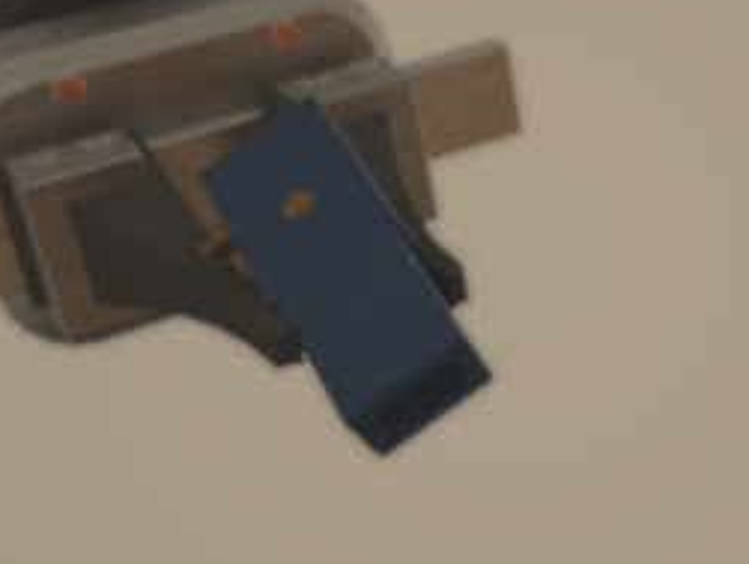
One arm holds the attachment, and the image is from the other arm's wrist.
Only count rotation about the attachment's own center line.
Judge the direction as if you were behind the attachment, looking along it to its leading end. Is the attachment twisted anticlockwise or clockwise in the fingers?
Clockwise
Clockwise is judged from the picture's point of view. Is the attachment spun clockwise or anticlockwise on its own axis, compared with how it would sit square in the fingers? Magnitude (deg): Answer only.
25° anticlockwise
